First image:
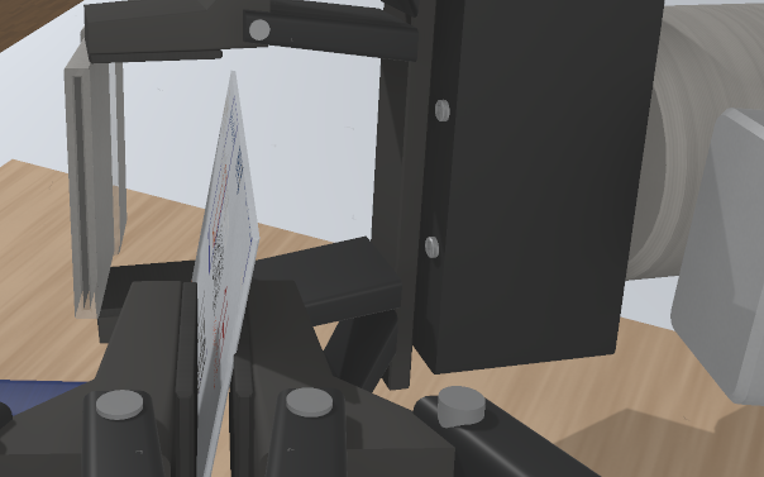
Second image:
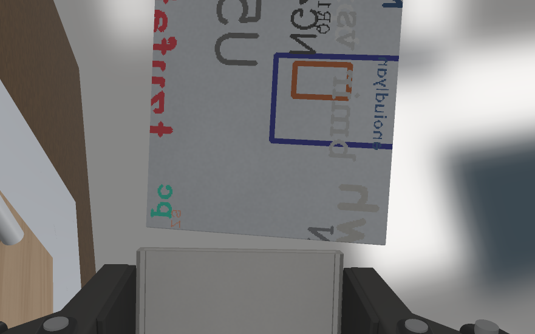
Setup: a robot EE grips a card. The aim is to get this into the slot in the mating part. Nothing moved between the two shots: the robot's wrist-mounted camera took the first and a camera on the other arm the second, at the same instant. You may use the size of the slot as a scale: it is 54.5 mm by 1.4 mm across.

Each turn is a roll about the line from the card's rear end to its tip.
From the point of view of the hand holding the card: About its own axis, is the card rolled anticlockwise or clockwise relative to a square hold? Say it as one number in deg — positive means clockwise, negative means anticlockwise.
10
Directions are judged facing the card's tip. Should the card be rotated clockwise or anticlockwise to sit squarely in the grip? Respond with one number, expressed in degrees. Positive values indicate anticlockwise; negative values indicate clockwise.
-10
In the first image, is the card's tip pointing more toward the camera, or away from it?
away
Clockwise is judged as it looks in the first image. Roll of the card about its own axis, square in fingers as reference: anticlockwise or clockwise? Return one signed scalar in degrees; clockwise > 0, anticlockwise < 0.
10
